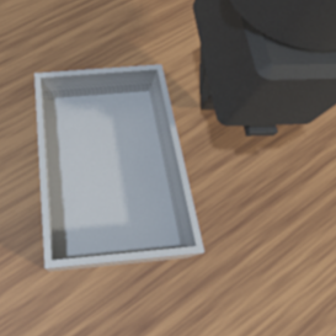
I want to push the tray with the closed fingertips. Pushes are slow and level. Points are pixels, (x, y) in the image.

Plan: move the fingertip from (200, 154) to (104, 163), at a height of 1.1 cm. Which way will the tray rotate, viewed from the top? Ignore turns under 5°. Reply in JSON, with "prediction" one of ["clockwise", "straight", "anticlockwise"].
{"prediction": "straight"}
